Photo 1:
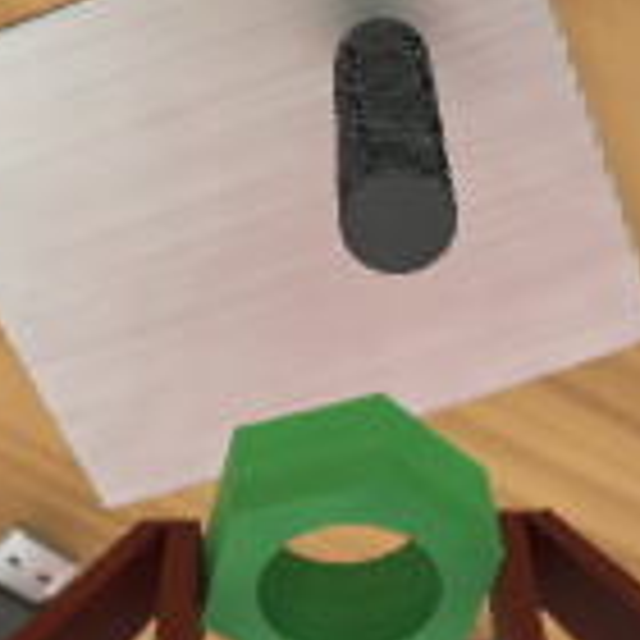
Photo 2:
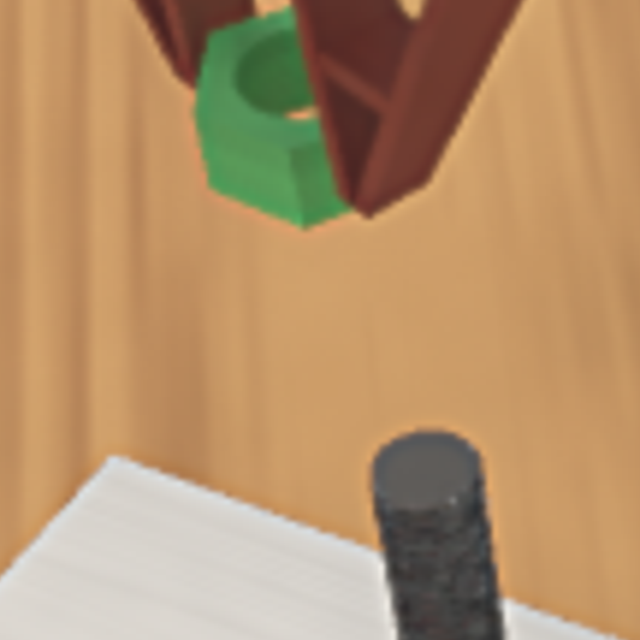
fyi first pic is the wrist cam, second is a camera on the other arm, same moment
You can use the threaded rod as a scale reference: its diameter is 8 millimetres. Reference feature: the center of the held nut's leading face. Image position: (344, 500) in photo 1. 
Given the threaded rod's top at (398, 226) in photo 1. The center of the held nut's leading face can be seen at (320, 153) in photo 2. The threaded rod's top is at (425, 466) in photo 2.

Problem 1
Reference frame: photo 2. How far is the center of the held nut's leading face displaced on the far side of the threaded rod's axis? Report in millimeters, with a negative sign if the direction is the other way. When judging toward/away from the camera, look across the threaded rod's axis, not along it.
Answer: 2.7
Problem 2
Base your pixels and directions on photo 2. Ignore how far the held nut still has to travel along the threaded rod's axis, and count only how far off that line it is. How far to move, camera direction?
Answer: 2.7 mm toward the camera.
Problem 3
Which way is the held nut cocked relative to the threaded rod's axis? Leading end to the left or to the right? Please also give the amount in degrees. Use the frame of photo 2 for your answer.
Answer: 1° right
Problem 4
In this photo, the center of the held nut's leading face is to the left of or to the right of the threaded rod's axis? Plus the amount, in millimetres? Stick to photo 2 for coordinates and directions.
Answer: 3.4 mm left
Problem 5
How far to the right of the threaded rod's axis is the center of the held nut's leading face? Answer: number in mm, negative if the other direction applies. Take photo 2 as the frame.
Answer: -3.4
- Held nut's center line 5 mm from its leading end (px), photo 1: (347, 567)
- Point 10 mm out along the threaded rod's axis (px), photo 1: (407, 306)
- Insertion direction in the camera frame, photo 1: [-0.03, -0.32, 0.95]
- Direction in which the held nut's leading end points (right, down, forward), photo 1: [-0.05, -0.34, 0.94]
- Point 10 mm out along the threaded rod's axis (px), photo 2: (408, 360)
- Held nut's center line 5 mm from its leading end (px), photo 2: (308, 93)
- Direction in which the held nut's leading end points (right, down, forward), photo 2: [0.03, 0.69, 0.72]
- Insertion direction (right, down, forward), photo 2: [0.02, 0.71, 0.70]
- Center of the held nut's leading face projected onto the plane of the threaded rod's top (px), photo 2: (371, 447)
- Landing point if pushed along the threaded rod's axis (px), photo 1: (336, 247)
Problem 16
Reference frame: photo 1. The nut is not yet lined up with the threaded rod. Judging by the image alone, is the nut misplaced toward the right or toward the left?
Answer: Toward the left
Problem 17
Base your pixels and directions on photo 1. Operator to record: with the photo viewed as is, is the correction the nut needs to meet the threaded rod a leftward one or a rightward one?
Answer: Rightward
